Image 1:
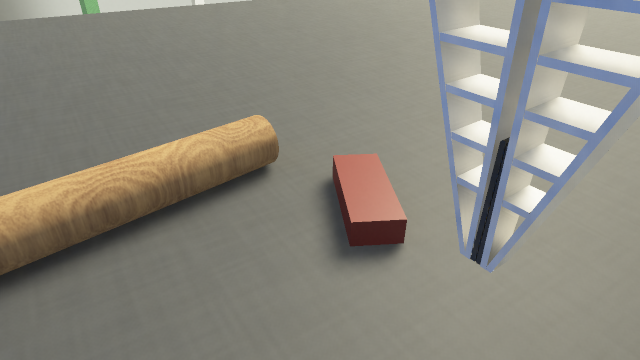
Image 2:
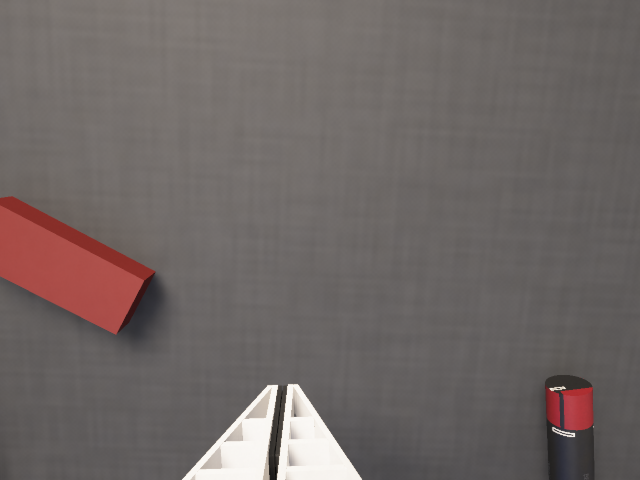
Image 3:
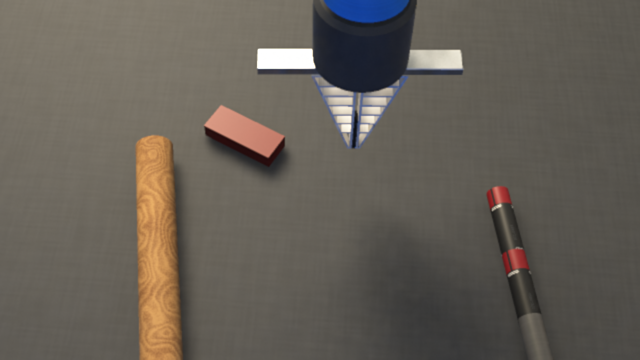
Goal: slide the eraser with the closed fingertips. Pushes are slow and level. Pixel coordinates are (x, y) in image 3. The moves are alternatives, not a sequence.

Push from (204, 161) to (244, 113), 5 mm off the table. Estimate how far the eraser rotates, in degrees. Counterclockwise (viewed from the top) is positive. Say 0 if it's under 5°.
-56

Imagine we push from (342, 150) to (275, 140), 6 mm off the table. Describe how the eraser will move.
It slides along with almost no turn.

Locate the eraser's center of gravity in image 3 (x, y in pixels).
(244, 135)
